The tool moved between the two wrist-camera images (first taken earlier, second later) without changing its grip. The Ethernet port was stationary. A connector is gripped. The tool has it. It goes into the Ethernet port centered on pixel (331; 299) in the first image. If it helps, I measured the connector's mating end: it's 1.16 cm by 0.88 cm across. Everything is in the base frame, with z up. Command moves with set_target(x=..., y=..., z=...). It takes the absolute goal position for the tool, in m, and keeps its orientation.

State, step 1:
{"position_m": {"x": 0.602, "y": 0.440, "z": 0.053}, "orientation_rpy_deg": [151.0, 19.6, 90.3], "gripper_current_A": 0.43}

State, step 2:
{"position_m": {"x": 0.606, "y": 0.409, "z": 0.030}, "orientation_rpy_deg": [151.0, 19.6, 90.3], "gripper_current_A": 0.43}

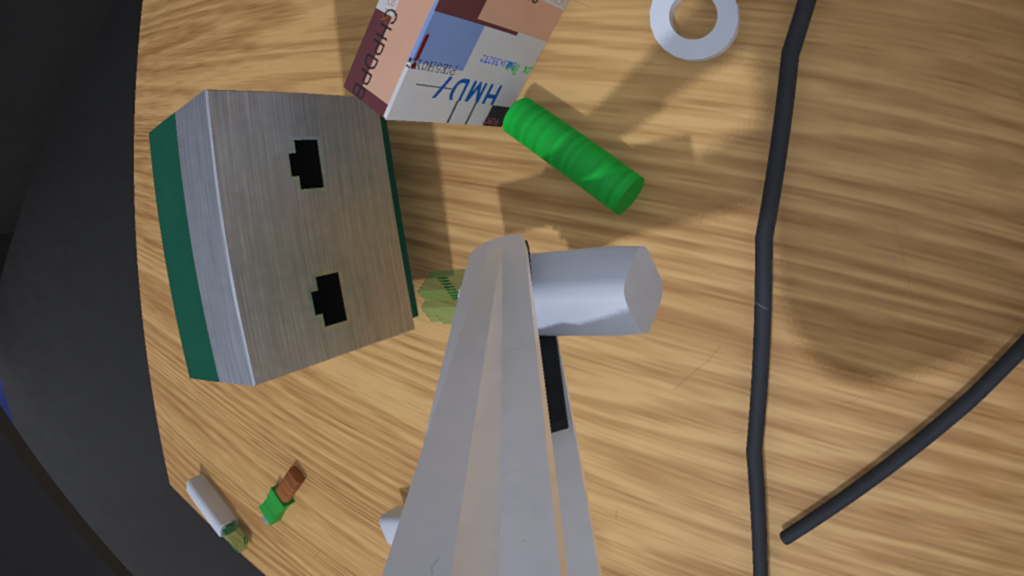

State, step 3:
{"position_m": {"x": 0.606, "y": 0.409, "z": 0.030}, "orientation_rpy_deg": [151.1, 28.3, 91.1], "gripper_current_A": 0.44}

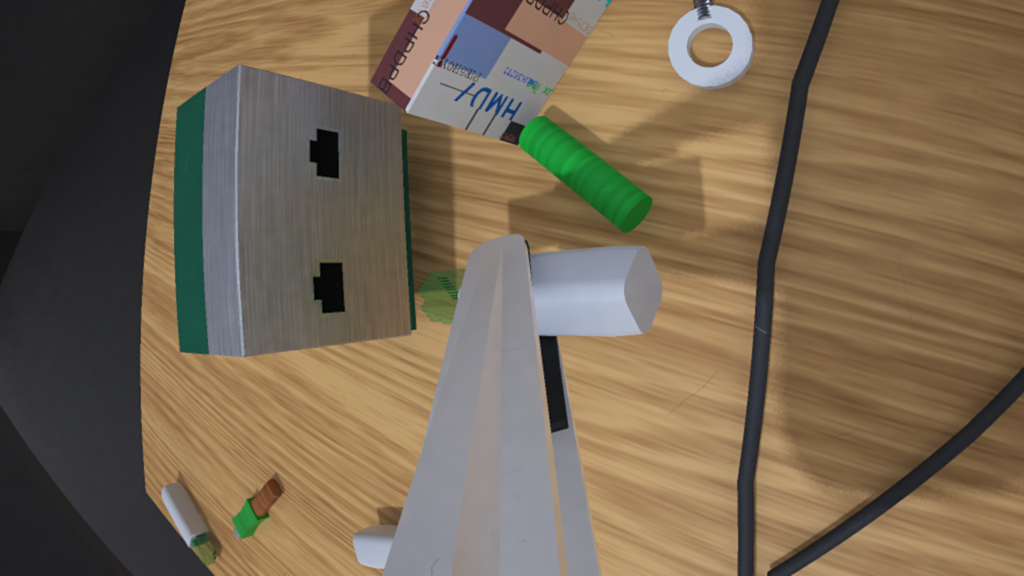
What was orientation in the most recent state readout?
[151.1, 28.3, 91.1]
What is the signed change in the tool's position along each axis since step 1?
{"x": 0.004, "y": -0.031, "z": -0.023}
